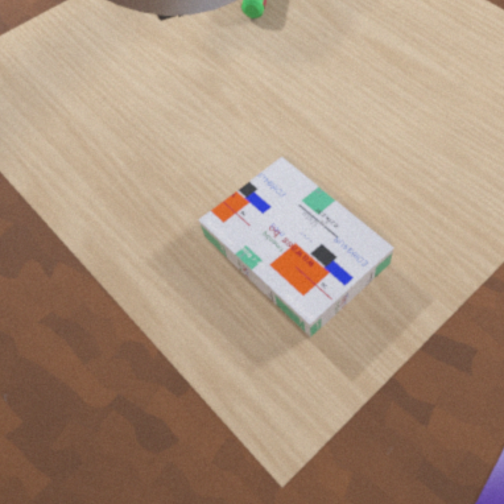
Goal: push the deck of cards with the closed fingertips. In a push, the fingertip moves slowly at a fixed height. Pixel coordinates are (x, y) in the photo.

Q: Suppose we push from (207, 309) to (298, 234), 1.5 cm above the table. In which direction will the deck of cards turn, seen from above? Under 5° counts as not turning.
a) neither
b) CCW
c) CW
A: a
